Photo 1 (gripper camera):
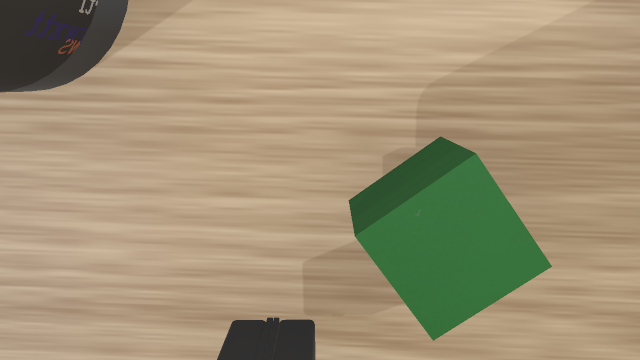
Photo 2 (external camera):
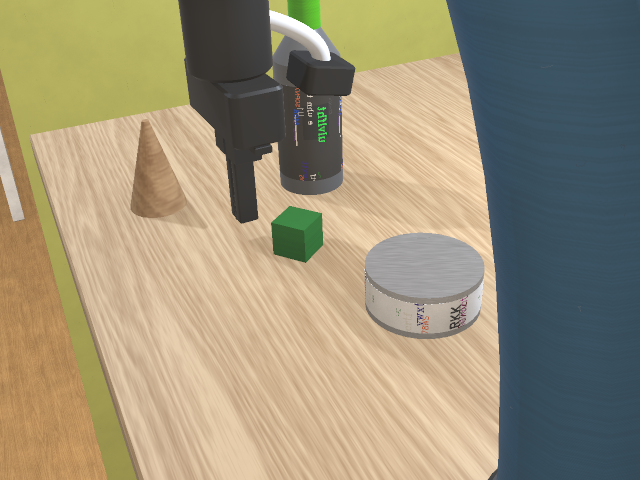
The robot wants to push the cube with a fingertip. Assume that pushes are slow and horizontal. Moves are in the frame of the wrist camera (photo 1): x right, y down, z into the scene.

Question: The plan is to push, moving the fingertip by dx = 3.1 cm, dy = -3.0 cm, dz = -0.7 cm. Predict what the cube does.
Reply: It slides, and turns clockwise by about 30° (seen from above).

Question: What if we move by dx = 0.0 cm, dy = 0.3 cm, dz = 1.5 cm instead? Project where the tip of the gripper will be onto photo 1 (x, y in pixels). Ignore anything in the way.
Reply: (280, 336)

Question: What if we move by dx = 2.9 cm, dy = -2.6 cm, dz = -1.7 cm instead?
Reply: (403, 254)

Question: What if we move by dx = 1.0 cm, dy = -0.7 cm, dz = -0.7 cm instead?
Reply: (312, 330)
